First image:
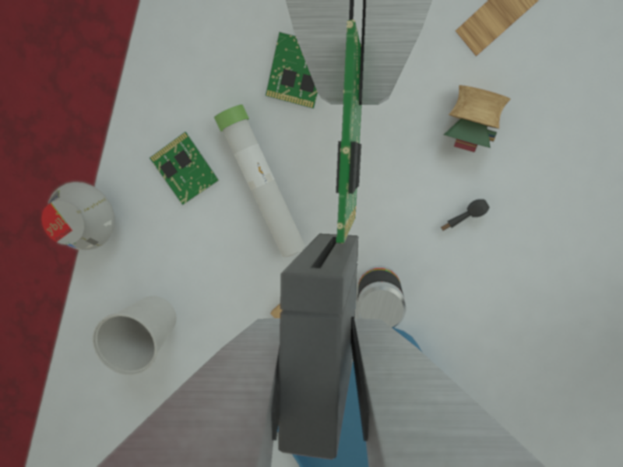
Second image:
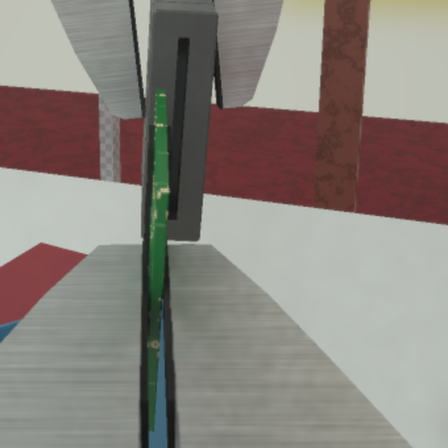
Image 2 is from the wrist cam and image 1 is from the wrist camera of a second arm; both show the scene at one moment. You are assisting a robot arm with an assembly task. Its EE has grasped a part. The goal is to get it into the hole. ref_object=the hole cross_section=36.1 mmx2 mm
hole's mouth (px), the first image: (327, 249)
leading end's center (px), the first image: (347, 229)
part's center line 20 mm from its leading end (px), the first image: (351, 146)
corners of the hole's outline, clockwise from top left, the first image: (332, 236), (340, 236), (320, 268), (309, 267)
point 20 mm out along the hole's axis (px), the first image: (330, 161)
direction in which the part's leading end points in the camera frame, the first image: [-0.04, 0.98, 0.19]
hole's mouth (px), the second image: (177, 132)
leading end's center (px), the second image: (155, 181)
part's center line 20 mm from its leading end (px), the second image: (155, 234)
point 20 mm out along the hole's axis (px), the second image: (182, 179)
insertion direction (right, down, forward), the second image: [0.00, -0.33, 0.94]
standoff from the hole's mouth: 4 mm
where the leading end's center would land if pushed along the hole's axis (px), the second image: (155, 173)
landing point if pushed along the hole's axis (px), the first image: (346, 243)

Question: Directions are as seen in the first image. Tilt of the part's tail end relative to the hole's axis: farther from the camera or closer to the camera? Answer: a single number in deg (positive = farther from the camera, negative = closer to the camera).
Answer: -1

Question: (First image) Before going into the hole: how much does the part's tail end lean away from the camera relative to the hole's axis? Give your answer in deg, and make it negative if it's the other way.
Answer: -1

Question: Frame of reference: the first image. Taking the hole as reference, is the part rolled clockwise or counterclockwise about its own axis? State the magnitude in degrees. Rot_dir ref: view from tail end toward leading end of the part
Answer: 0°

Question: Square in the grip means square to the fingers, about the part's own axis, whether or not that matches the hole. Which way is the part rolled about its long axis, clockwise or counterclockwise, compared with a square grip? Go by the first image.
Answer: clockwise

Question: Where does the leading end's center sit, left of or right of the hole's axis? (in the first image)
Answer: right

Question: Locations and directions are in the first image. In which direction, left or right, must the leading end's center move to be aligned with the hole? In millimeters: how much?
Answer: 4 mm left

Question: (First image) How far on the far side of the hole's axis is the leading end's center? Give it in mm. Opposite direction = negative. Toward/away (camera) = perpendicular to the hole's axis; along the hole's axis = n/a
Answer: 8

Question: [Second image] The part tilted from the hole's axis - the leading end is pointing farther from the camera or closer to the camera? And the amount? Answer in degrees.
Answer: 1° farther

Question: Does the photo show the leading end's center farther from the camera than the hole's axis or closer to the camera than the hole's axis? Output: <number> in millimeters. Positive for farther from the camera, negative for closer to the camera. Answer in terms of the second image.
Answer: 8

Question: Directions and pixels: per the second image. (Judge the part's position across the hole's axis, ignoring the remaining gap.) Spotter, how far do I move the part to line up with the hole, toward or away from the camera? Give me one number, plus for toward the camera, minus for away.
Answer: +8 mm
